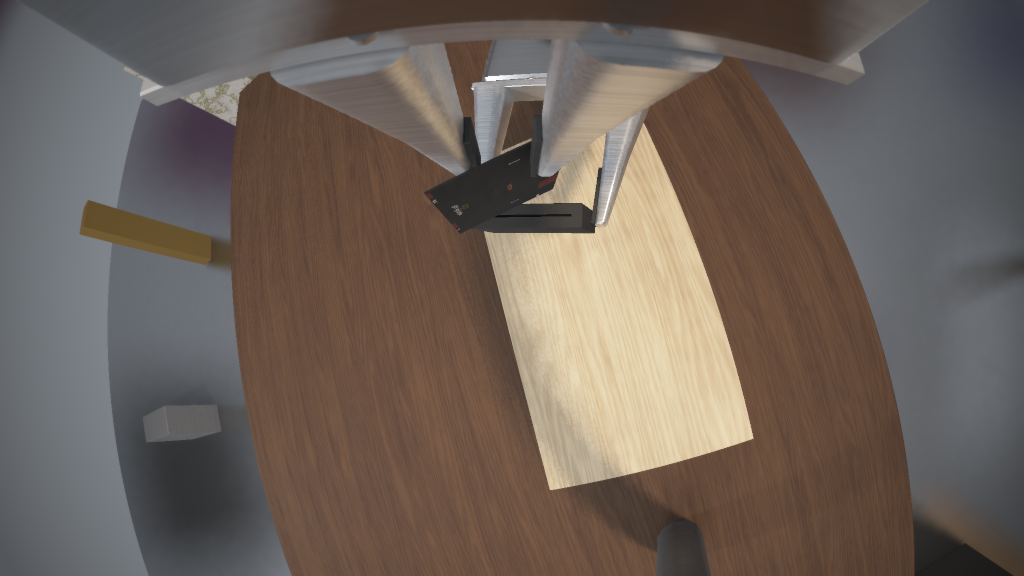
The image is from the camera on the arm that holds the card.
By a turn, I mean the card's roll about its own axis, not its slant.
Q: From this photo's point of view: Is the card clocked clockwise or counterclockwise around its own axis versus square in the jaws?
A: counterclockwise
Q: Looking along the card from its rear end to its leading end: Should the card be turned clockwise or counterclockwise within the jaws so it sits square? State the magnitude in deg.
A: clockwise, 25 deg
